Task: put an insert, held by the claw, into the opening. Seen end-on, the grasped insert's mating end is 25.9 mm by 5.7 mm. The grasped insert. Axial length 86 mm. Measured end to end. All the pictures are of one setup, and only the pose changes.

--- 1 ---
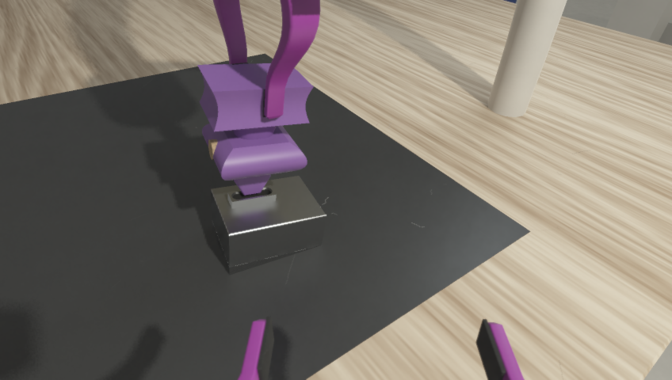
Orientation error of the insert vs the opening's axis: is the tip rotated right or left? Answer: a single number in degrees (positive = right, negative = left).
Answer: 0

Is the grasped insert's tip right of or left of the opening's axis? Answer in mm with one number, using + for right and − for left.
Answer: -0.3

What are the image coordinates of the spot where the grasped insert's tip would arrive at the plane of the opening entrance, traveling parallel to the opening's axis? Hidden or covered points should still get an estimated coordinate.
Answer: (251,192)

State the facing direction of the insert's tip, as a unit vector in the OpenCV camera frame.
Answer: [-0.14, 0.80, 0.58]

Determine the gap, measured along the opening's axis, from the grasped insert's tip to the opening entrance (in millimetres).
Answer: 0.2

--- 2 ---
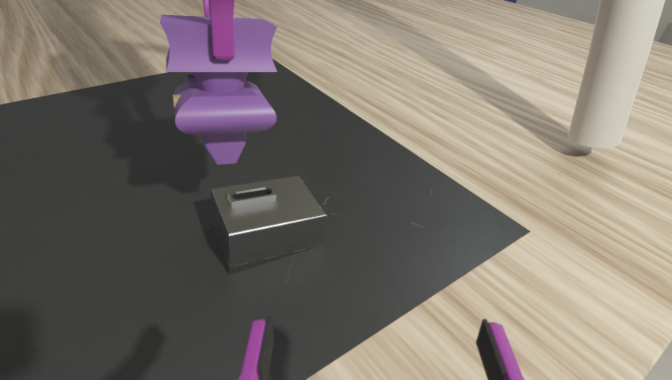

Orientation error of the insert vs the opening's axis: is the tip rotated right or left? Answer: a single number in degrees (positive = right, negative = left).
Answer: 3

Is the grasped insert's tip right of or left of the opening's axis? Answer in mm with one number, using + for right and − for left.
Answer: -17.4

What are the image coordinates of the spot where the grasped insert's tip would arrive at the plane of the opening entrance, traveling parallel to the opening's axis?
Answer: (226,197)

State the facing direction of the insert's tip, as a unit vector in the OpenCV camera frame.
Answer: [-0.07, 0.88, 0.47]

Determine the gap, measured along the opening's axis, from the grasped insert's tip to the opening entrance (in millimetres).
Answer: 28.1

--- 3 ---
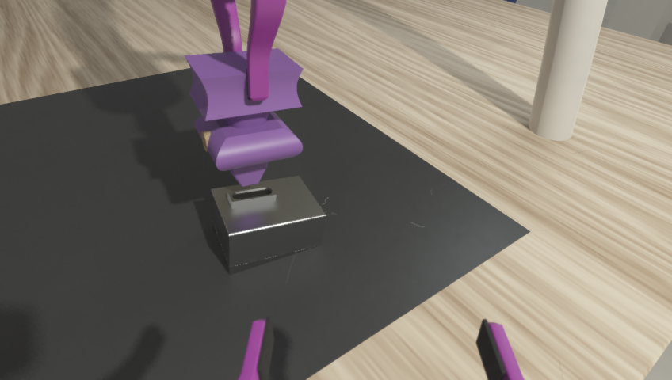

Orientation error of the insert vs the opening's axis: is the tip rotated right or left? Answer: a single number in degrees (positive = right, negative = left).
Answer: 4

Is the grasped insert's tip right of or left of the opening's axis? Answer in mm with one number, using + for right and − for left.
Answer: -1.8

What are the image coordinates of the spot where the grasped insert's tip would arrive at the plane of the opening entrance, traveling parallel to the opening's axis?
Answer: (249,192)

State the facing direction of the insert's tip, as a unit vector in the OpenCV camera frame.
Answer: [-0.08, 0.81, 0.58]

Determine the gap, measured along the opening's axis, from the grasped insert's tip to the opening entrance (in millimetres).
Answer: 7.3

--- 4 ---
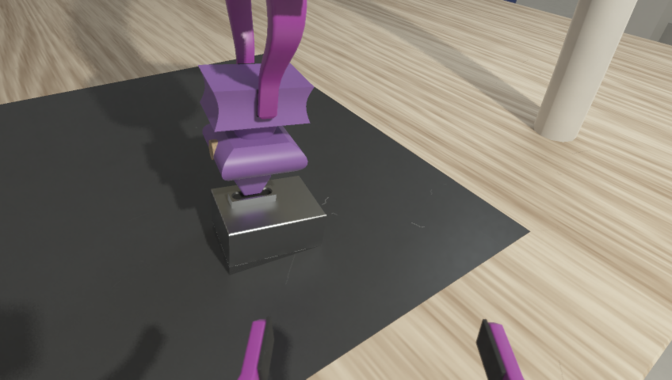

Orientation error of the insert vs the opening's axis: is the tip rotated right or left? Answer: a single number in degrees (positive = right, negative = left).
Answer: 0

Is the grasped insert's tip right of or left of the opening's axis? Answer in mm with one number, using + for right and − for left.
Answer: 0.0

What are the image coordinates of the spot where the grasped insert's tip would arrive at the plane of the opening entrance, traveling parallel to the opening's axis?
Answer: (252,193)

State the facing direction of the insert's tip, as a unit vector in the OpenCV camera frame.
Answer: [-0.14, 0.80, 0.58]

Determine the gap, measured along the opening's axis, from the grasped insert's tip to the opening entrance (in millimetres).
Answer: 0.3

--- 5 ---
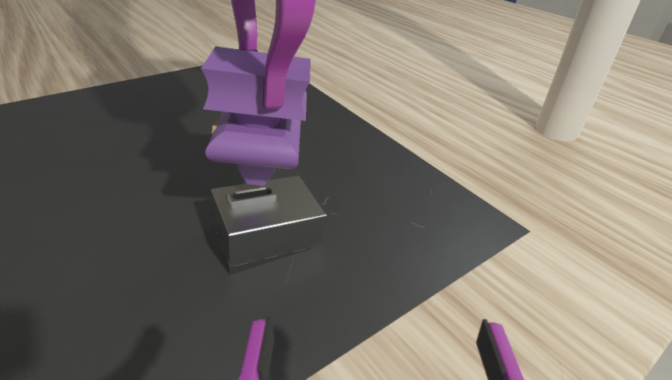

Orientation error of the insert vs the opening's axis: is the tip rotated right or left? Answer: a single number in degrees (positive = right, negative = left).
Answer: 0

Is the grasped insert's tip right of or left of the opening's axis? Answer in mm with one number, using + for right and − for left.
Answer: 2.1

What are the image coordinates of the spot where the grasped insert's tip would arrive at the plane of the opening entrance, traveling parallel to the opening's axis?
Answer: (255,192)

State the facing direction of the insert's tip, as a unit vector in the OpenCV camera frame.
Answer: [-0.15, 0.80, 0.58]

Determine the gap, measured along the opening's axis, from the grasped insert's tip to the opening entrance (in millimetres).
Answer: 7.9

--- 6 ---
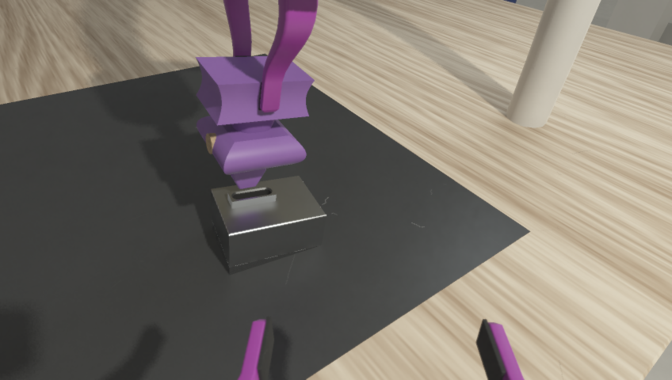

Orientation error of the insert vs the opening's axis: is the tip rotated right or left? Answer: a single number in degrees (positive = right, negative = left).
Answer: -2

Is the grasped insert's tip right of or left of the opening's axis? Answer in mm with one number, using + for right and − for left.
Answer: -3.5

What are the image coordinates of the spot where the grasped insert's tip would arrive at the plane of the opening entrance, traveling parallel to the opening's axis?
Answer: (247,191)

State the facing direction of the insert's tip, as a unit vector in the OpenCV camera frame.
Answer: [-0.18, 0.80, 0.58]

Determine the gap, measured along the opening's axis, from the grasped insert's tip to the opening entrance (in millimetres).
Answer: 4.0

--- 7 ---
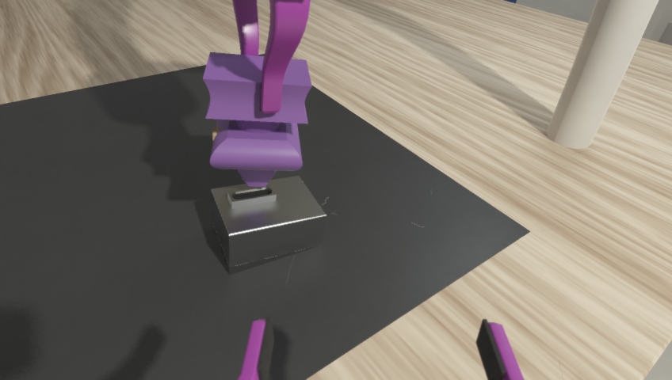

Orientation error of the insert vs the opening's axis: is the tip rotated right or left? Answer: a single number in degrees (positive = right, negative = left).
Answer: 1

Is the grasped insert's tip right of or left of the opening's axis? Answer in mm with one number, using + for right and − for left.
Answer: 2.8

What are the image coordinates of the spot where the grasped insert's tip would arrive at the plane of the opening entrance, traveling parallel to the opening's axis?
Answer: (256,191)

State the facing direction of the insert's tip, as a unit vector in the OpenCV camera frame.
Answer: [-0.14, 0.78, 0.61]

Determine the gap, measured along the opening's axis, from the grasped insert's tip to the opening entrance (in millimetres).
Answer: 5.3

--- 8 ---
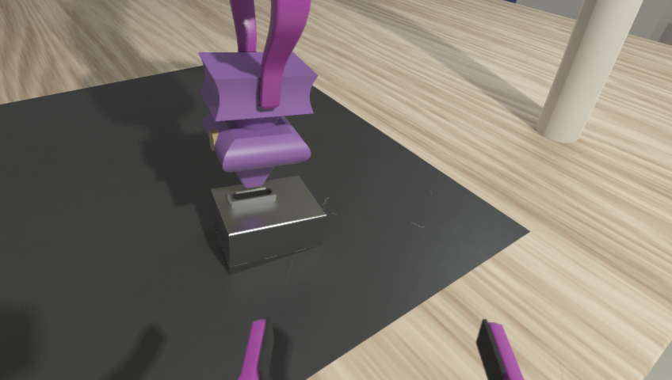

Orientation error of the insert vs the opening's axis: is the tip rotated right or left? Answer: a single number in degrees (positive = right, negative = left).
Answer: 0

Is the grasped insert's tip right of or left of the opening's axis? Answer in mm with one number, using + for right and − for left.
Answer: 0.8

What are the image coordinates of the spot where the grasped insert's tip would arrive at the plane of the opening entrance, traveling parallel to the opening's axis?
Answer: (253,195)

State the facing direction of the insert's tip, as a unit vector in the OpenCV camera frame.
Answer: [-0.15, 0.80, 0.58]

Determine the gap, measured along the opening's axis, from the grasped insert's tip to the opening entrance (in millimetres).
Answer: 8.7
